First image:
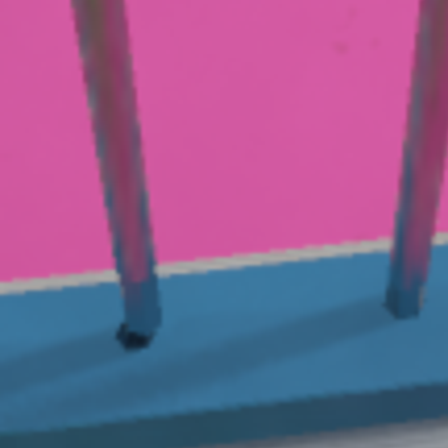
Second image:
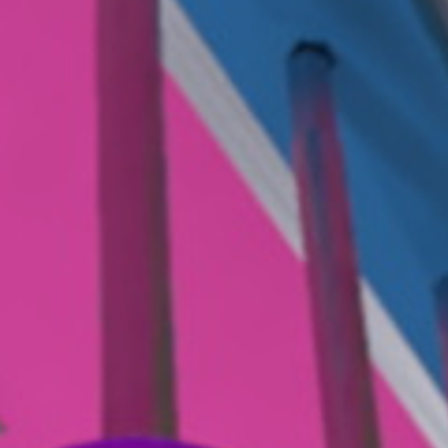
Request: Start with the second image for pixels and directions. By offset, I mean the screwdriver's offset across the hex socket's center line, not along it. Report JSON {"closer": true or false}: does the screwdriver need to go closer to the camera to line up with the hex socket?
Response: {"closer": false}
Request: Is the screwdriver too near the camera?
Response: Yes
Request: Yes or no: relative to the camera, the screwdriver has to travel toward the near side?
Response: No
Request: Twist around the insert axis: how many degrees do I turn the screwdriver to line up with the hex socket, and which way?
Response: 23°, counterclockwise
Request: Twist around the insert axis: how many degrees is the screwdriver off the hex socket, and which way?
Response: 23°, clockwise
